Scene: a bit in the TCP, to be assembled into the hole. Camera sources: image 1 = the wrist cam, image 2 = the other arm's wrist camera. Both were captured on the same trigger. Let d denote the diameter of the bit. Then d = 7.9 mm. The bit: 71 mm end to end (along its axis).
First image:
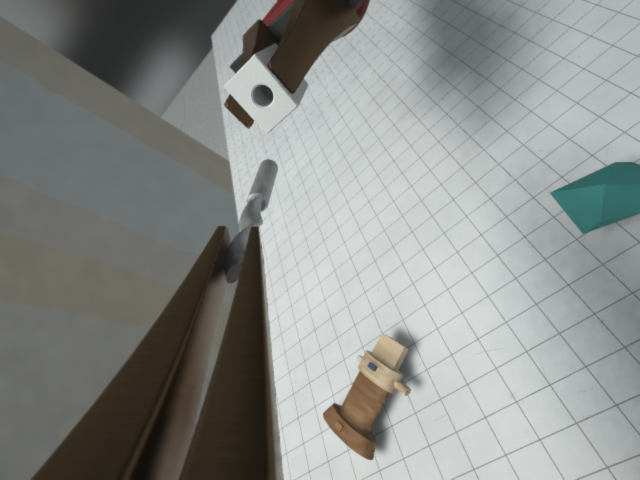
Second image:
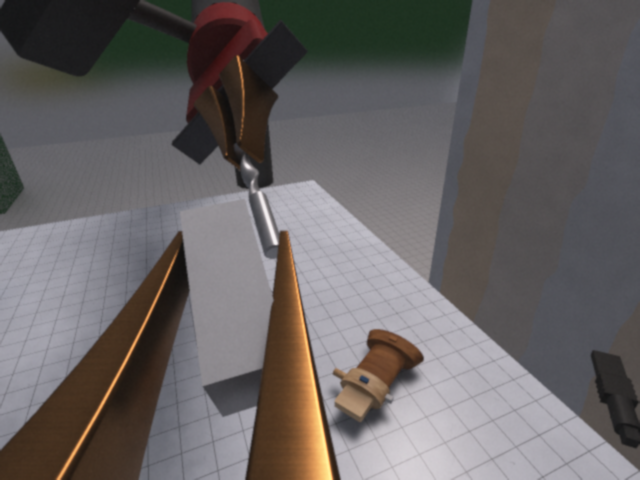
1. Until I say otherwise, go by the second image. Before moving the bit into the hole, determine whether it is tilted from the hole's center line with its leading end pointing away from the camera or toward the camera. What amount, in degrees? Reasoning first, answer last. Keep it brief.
Leading end at x=274, y=253
50 mm back along its center line: x=249, y=172
If it were straight, that would be at x=248, y=167
The difference has a component of 5.0 px away from the camera
At about 1.71 px/mm, that's 5.0 / 1.71 = 2.9 mm
Its rear end leans asin(2.9 / 50) = 3° that way, so its leading end points toward the camera
So: Toward, 3°

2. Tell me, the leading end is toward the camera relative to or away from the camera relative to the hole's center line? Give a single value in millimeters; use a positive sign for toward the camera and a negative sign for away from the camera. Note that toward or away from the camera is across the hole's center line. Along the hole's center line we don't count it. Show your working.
The second image: leading end at x=274, y=253, hole at x=218, y=232
The first image: leading end at x=269, y=167, hole at x=262, y=96
Let g be the gap along the axis, d the offset away from the second image's camera, and s the offset to the right in the second image
s ≈ 16.4 mm
In the second image it looks -11.3 mm out along the axis: 0.75 g - 0.65 d + 0.06 s = -11.3
In the first image it looks 21.2 mm across the axis (right is positive): 0.99 d - 0.11 s = 21.2
Solving: g = 3.8 mm, d = 23.2 mm
So: -23.2
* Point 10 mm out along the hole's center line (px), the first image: x=257, y=101
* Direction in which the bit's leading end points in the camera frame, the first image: [0.02, -0.57, 0.82]
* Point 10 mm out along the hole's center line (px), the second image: x=213, y=209
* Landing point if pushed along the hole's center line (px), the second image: x=277, y=261
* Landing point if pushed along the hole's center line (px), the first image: x=270, y=164
